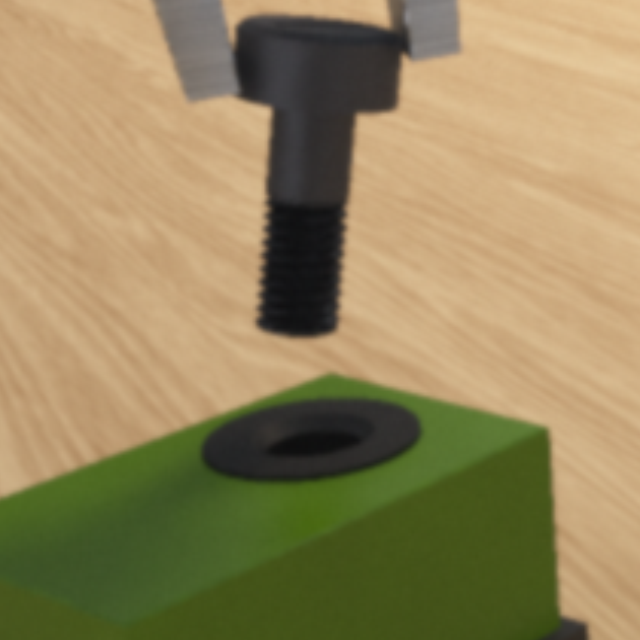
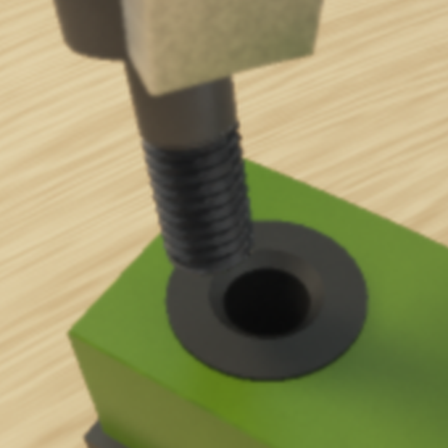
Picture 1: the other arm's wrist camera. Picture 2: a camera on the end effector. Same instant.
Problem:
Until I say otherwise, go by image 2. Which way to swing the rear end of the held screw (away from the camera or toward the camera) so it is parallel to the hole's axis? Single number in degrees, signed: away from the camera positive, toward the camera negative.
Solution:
-8
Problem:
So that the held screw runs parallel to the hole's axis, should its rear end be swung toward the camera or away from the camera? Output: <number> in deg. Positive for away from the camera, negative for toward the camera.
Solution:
-8
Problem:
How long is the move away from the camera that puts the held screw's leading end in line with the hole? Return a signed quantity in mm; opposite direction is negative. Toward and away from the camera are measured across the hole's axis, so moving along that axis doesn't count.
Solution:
2.9
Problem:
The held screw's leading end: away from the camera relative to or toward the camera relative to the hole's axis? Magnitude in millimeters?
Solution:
toward, 2.9 mm
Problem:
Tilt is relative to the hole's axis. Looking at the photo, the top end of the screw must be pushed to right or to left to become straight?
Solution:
right
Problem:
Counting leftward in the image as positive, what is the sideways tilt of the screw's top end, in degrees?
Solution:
4°
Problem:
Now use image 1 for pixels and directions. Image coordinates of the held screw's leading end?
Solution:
(296, 327)
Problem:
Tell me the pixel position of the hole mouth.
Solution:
(312, 434)
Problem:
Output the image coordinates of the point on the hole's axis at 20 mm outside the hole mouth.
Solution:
(300, 299)
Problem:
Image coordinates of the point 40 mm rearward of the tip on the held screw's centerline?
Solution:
(319, 52)
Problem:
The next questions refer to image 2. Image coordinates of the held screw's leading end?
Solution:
(210, 248)
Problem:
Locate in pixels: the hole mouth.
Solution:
(266, 292)
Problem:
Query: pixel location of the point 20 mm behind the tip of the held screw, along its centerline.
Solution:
(187, 117)
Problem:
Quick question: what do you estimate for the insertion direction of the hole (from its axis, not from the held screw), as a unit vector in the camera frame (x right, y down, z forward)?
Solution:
[0.06, 0.49, 0.87]
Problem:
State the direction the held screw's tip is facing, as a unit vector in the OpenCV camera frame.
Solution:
[0.13, 0.60, 0.79]
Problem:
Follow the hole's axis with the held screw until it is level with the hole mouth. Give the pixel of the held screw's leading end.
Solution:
(216, 310)
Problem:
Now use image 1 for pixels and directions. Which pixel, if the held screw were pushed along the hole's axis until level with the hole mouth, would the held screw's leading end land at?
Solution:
(304, 415)
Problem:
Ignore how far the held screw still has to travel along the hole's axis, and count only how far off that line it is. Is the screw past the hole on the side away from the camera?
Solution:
Yes
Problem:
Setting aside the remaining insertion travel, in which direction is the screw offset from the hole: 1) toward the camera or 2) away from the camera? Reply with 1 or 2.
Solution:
2
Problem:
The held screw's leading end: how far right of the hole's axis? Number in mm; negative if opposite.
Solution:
-0.9
